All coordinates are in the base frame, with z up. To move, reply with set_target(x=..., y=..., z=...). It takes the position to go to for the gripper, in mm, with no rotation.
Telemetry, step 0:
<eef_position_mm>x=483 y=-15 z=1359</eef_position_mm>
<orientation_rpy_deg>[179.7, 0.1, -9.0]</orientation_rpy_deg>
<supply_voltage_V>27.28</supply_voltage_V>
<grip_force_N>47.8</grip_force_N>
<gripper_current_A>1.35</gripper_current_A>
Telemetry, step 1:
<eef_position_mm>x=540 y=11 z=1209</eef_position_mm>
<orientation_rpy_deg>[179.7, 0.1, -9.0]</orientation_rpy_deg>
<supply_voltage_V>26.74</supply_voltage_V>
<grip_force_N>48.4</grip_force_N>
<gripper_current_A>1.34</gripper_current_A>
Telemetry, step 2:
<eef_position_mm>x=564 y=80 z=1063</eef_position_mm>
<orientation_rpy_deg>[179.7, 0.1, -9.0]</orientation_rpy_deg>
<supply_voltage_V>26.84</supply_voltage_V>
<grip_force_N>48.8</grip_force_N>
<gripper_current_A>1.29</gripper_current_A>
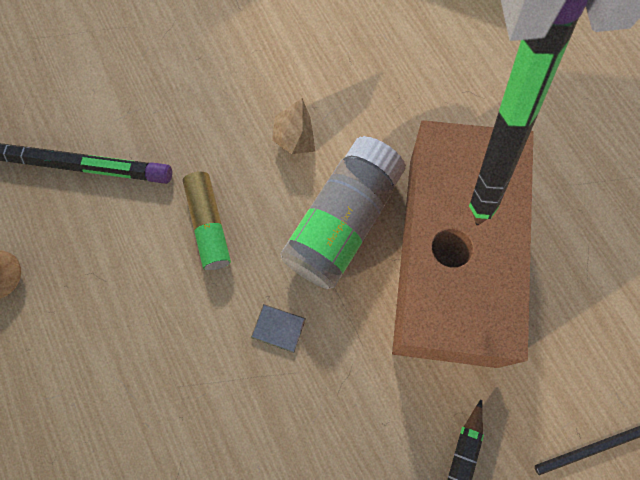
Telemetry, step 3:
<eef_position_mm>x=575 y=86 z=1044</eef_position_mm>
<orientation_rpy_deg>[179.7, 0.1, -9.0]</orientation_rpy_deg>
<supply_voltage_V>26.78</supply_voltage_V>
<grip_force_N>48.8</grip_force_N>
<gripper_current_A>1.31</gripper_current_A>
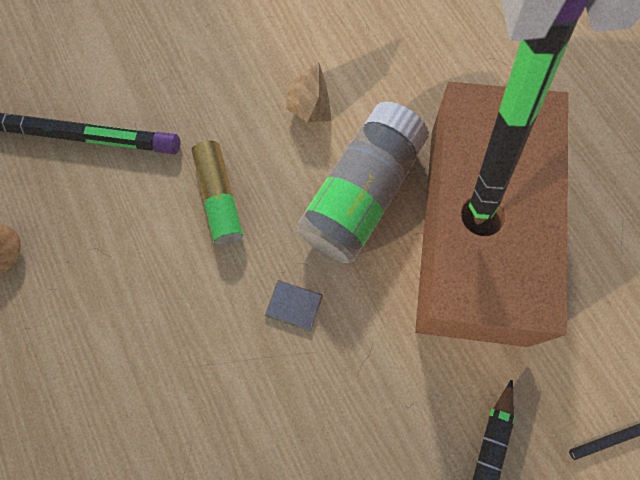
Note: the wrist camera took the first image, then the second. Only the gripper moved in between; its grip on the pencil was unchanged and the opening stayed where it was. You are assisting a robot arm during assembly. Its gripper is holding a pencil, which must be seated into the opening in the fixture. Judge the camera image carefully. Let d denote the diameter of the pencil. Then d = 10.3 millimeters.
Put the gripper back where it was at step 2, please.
set_target(x=564, y=80, z=1063)
